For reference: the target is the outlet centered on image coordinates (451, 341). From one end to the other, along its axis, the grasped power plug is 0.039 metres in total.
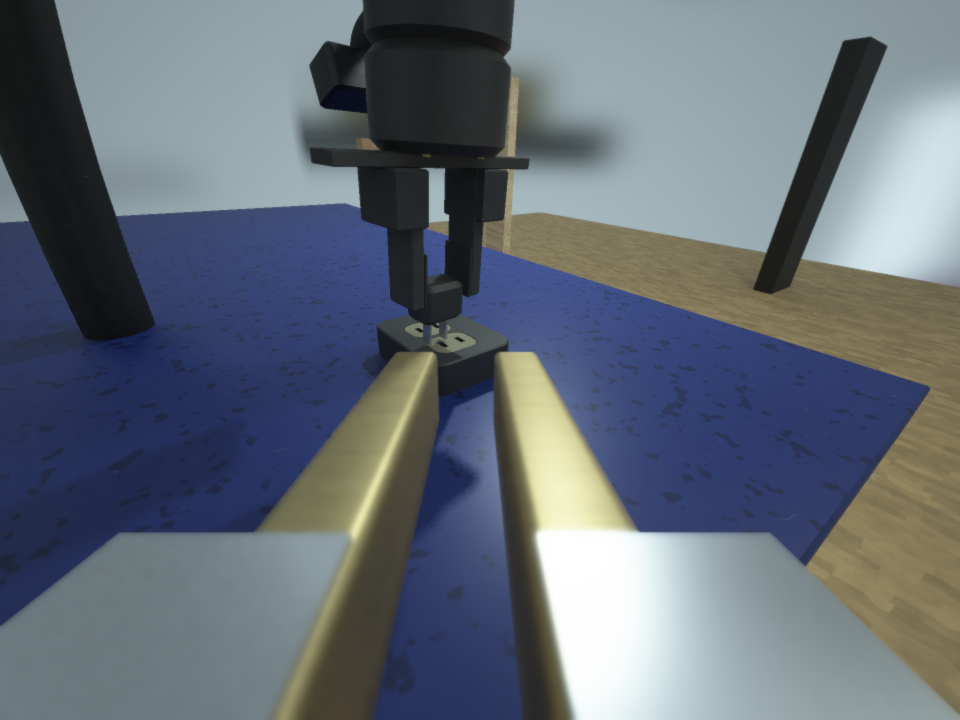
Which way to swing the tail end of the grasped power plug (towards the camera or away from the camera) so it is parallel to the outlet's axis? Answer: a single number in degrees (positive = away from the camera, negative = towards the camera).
1
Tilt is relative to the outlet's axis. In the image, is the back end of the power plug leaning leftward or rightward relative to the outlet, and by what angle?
Rightward, 2°
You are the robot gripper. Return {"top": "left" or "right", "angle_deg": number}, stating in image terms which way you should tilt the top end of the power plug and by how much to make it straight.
{"top": "left", "angle_deg": 2}
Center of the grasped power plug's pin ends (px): (435, 340)
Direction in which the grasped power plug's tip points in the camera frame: [-0.06, 0.87, 0.48]
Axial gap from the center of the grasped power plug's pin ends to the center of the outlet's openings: 1.6 mm
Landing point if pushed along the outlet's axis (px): (435, 343)
